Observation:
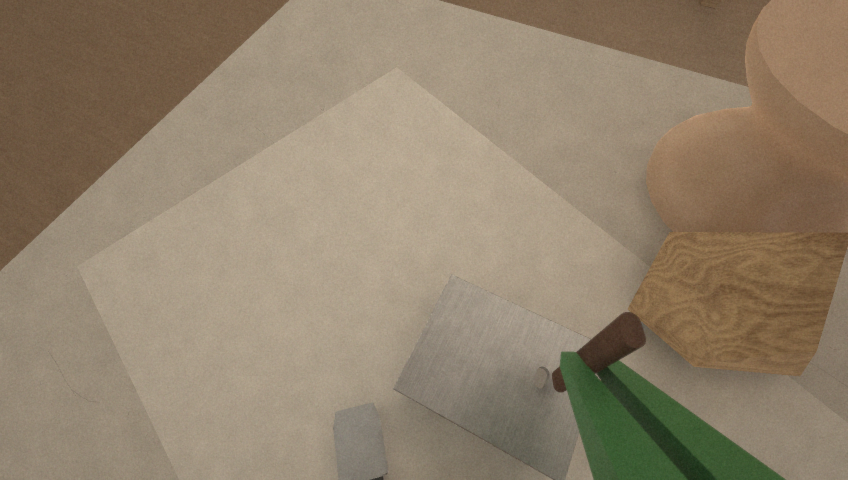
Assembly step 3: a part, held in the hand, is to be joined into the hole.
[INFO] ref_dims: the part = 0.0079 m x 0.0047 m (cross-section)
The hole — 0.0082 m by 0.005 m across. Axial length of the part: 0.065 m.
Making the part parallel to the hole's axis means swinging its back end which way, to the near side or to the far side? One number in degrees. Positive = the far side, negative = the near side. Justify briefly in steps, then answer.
If it were straight, the part would be seen about 18° from end-on
It's seen about 17° from end-on
Its back end leans 18 - 17 = 1° to the near side, so its tip points to the far side
Answer: 1
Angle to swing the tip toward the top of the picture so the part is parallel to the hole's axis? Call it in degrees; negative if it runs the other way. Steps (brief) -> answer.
Tip at [559, 381]
50 mm back along its center line: [607, 346]
If it were straight, that would be at [619, 361]
The difference has a component of 18.1 px toward the top of the picture
At about 4.53 px/mm, that's 18.1 / 4.53 = 4.0 mm
Its back end leans asin(4.0 / 50) = 5° that way, so its tip points toward the bottom of the picture
Answer: 5
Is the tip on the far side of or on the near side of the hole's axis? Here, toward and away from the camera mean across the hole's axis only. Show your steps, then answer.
Tip at [559, 381], hole at [541, 377]
Gap along the axis ≈ 7.4 mm
Pushed straight in, it lands at [553, 383]
Its miss has a component of 8.3 px to the far side
Scale that way ≈ 2.53 px/mm
Offset = 8.3 / 2.53 = 3.3 mm
Answer: far side
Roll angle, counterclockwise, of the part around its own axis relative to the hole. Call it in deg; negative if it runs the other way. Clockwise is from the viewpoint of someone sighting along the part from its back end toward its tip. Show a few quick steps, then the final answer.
Across its tip, its midline runs from [557, 370] to [561, 392]
Matched to the hole, that would run from [562, 371] to [555, 391]
So it's rolled about 27° counterclockwise
Answer: 27
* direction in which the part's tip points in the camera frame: [0.07, 0.50, 0.86]
